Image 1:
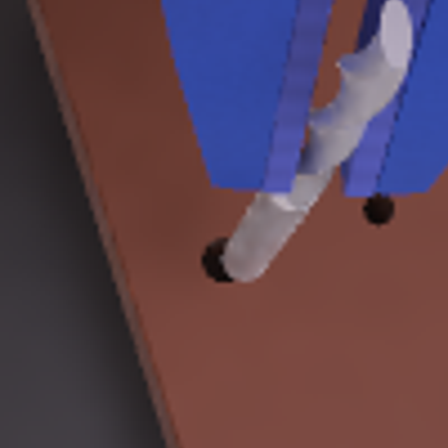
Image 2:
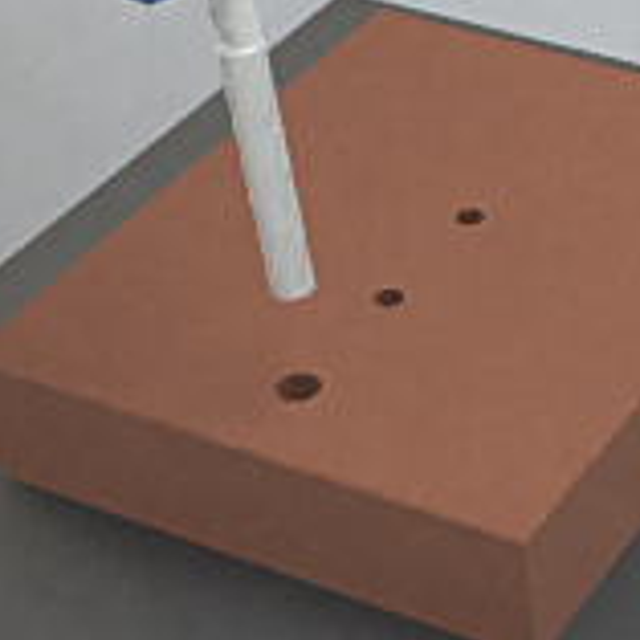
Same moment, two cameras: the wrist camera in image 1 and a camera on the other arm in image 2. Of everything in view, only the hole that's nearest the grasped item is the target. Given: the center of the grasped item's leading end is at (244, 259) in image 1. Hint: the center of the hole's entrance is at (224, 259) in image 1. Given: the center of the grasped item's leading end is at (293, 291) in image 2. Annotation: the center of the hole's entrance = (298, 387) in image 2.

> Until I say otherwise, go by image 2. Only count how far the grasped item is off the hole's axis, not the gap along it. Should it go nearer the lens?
No
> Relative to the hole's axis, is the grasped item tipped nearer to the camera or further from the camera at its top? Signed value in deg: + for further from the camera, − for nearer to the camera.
+7
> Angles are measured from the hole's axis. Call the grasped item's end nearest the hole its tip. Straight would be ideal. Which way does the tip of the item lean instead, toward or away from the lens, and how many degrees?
Toward the lens, 7°
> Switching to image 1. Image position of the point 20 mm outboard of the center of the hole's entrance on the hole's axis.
(251, 228)
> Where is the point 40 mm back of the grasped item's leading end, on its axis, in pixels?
(353, 96)
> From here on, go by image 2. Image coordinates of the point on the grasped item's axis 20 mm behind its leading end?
(245, 70)
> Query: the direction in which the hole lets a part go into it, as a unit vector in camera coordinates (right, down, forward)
[0.00, 0.75, 0.66]
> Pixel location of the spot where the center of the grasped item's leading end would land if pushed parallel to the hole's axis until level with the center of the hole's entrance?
(312, 390)
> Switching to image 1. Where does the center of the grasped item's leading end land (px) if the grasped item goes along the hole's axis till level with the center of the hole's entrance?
(230, 274)
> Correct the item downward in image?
No
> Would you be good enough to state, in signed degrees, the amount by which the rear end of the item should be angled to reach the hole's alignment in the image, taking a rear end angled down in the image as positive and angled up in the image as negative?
+6°
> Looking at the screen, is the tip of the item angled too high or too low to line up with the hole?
Too low
